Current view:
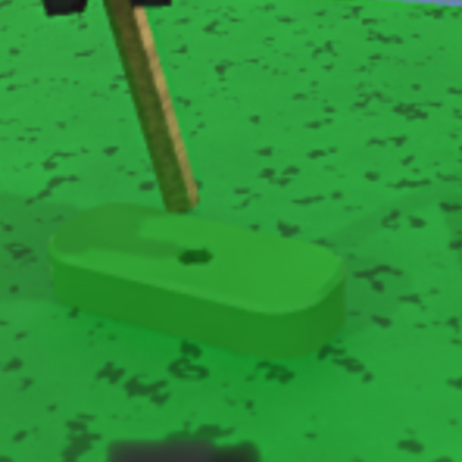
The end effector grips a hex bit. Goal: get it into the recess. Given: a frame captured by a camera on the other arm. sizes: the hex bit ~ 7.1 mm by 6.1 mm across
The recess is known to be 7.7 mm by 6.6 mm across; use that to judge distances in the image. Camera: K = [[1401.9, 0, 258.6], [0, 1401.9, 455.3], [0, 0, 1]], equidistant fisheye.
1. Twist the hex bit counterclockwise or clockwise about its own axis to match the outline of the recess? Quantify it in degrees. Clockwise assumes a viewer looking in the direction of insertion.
Can't tell exactly from this view: somewhere between 33.0 degrees clockwise and 9.0 degrees counterclockwise. A closer look or another angle would help.
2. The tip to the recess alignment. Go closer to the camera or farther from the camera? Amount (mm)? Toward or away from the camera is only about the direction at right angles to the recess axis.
0 mm
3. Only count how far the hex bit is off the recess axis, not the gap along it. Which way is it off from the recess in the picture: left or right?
Left
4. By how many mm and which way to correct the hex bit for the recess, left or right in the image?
1 mm right
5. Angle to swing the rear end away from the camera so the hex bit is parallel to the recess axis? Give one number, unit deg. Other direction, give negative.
-5.3
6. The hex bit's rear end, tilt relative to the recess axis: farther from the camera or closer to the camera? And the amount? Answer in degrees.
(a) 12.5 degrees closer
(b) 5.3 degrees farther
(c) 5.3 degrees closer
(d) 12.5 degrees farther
b
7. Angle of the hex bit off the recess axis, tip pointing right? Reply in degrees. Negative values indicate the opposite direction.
10.0
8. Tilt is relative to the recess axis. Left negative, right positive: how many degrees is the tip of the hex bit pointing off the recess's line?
10.0°
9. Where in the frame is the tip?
[183, 207]
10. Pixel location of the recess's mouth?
[195, 254]
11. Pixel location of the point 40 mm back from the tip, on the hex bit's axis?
[128, 22]
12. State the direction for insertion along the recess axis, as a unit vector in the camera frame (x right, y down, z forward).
[0.06, 0.78, 0.62]
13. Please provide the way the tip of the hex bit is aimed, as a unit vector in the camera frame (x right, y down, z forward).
[0.24, 0.81, 0.54]
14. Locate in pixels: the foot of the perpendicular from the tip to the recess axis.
[190, 207]
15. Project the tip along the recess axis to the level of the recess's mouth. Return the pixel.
[188, 254]
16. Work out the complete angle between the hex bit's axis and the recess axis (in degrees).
11.3 degrees
